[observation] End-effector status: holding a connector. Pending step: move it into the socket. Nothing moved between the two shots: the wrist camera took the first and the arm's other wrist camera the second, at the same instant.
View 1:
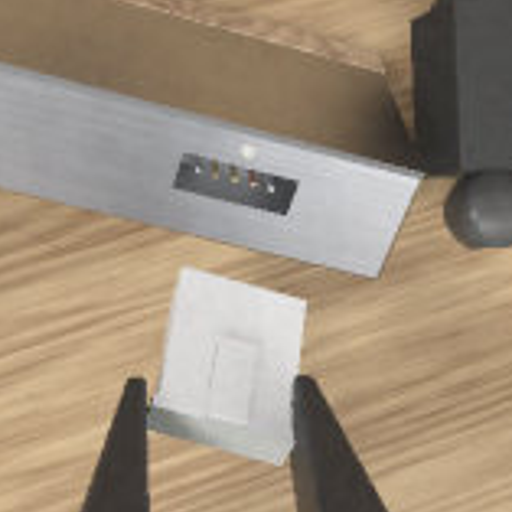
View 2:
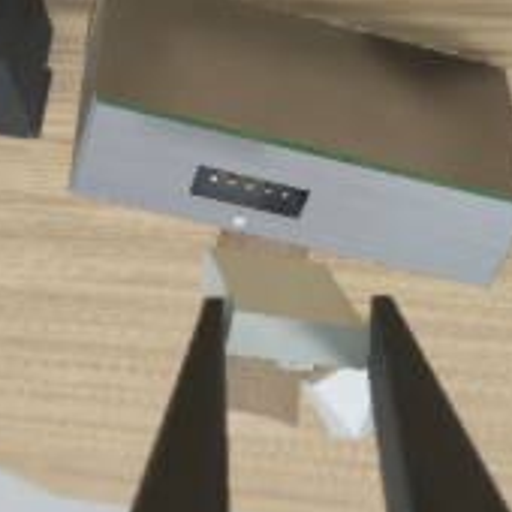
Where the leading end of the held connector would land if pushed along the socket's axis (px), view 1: (225, 211)
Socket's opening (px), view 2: (249, 192)
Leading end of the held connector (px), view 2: (261, 270)
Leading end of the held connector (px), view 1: (239, 293)

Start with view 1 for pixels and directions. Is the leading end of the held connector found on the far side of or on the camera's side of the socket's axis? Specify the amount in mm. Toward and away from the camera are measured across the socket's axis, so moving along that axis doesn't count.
4.3 mm to the far side

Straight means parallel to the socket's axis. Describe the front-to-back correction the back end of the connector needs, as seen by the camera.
Leaning toward the camera
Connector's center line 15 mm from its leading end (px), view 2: (284, 312)
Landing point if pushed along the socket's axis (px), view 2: (258, 169)
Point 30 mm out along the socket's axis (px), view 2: (251, 321)
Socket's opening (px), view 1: (235, 184)

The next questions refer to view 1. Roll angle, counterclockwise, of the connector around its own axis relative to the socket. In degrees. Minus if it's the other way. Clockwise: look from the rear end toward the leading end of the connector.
1.6

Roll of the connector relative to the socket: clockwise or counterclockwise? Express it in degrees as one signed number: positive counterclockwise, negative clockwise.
1.6

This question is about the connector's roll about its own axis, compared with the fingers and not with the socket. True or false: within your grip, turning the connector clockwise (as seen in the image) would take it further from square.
True

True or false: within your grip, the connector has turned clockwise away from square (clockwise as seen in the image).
True
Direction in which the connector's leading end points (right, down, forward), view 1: [0.15, -0.82, 0.56]

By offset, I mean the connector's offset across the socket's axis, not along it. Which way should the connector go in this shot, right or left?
It should go right.
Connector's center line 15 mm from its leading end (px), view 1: (226, 378)
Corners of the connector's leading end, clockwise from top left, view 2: (205, 244), (323, 261), (314, 295), (197, 279)
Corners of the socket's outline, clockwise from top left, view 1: (183, 152), (299, 181), (286, 216), (171, 187)

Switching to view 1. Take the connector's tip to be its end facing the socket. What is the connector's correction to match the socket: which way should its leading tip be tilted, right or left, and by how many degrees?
Left, 14.4 degrees
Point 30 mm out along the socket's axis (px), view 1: (255, 287)
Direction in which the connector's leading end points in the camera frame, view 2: [-0.20, -0.42, 0.88]

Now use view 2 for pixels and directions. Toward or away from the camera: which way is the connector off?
Toward the camera

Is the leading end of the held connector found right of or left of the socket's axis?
Right
